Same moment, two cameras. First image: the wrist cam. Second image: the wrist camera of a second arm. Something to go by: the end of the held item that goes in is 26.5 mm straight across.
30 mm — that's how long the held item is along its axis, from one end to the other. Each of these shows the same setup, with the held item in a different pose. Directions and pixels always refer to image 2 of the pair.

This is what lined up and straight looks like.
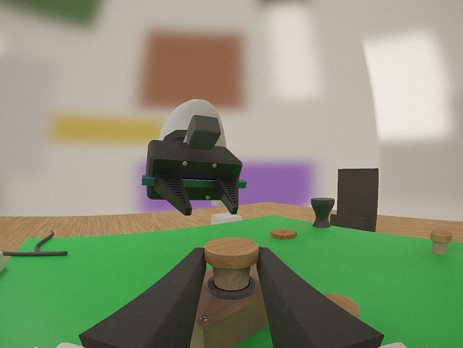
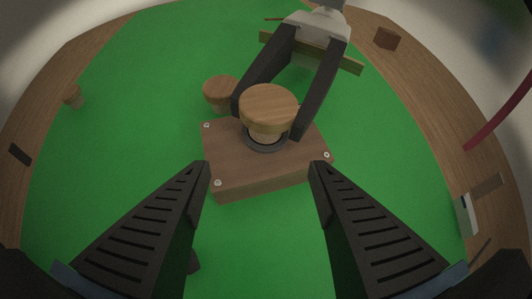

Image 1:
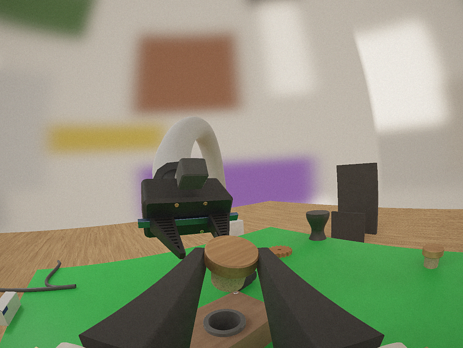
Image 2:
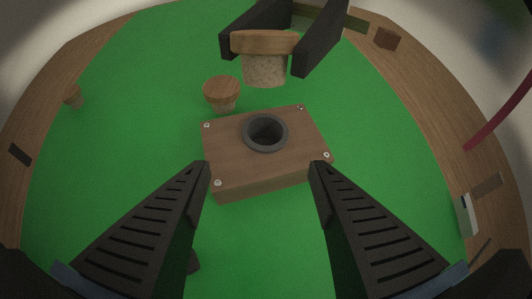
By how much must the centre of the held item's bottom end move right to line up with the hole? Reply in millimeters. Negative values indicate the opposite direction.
4.1
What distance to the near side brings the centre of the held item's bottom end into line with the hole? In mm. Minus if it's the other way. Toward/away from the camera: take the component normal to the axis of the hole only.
4.7
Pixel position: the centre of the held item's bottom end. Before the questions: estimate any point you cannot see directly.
[264, 80]
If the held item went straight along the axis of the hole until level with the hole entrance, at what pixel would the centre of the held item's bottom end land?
[260, 124]
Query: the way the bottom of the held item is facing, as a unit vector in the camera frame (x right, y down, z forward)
[0.00, 0.77, 0.64]

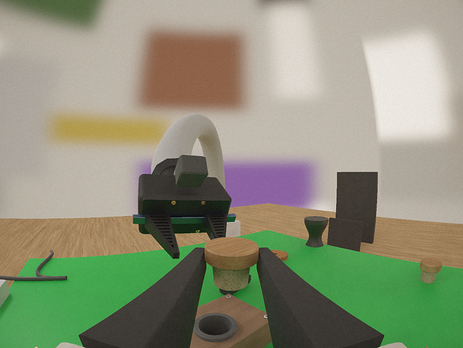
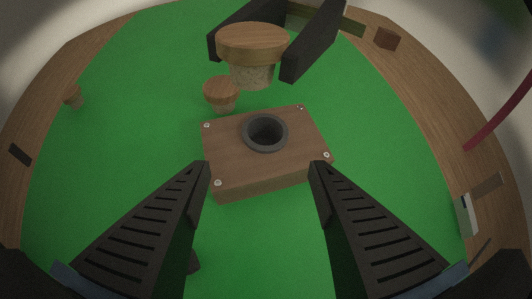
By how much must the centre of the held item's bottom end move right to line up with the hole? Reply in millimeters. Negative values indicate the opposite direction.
11.3
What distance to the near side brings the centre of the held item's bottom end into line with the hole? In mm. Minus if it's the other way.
5.5
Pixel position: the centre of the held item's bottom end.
[251, 78]
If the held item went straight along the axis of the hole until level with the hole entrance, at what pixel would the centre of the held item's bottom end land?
[250, 123]
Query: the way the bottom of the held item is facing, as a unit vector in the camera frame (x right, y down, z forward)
[-0.04, 0.54, 0.84]
